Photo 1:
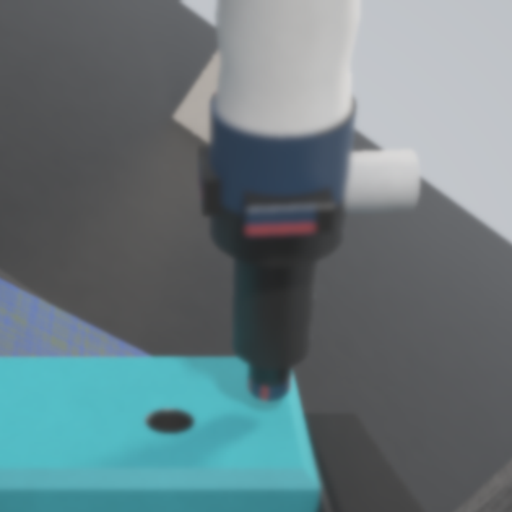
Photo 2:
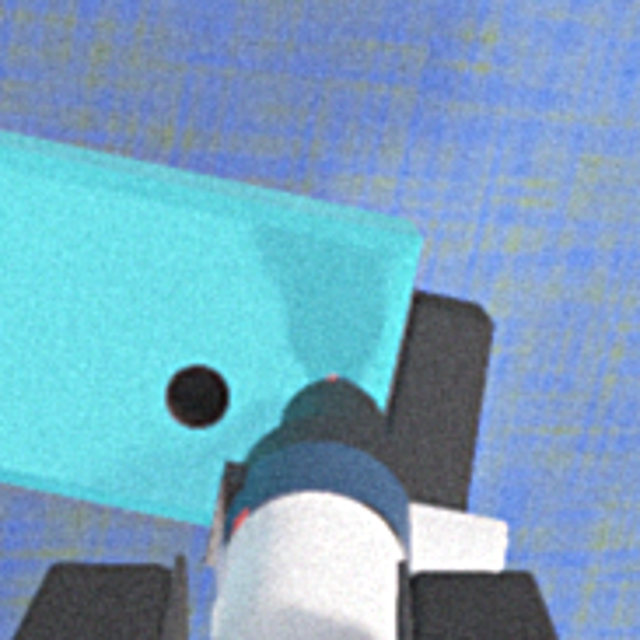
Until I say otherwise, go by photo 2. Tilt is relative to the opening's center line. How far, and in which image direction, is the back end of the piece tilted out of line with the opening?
4° to the left
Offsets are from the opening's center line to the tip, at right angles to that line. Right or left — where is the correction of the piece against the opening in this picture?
Left
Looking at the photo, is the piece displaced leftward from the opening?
No
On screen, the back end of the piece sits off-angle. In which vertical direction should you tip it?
Up
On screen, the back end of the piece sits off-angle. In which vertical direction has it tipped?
Down
